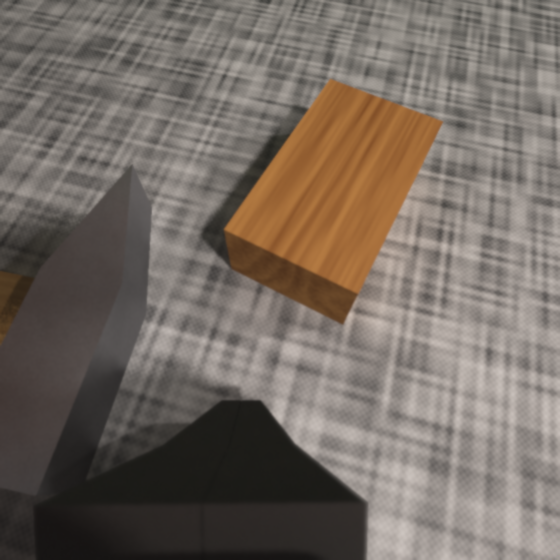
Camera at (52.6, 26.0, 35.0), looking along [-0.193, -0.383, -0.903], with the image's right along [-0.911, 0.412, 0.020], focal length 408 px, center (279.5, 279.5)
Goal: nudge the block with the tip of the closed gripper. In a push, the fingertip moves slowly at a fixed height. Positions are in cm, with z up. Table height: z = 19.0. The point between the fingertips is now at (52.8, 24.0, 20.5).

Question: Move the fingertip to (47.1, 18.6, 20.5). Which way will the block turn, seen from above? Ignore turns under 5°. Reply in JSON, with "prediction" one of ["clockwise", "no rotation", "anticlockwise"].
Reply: {"prediction": "no rotation"}

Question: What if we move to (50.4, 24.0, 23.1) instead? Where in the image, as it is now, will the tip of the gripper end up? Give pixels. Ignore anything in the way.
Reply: (312, 368)

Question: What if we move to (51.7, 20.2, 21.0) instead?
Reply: (230, 302)

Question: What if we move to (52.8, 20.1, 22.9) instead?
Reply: (191, 290)
